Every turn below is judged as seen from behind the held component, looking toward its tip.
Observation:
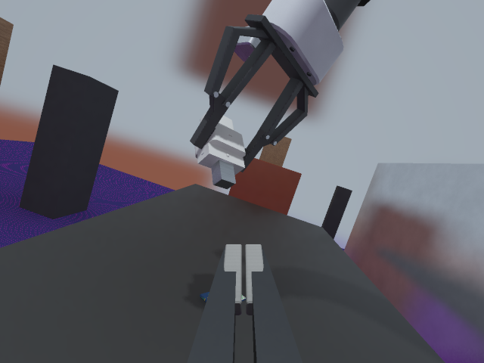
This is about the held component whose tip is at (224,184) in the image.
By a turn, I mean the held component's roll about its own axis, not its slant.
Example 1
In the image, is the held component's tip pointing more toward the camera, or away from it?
Toward
